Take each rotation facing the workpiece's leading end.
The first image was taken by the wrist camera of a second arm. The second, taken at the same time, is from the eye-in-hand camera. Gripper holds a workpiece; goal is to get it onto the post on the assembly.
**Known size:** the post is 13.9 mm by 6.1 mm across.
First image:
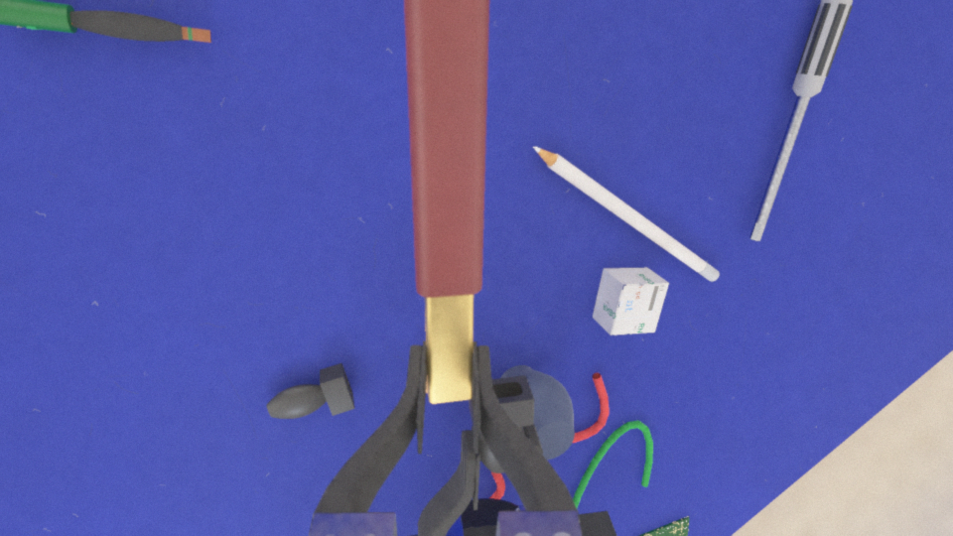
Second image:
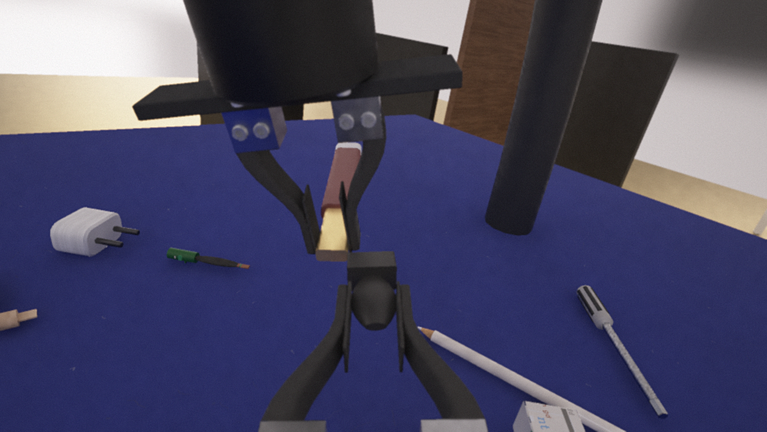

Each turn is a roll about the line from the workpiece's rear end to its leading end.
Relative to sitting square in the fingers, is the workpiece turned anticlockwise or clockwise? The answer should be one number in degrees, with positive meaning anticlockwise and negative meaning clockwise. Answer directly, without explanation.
0
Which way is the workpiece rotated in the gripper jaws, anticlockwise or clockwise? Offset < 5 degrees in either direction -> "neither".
neither
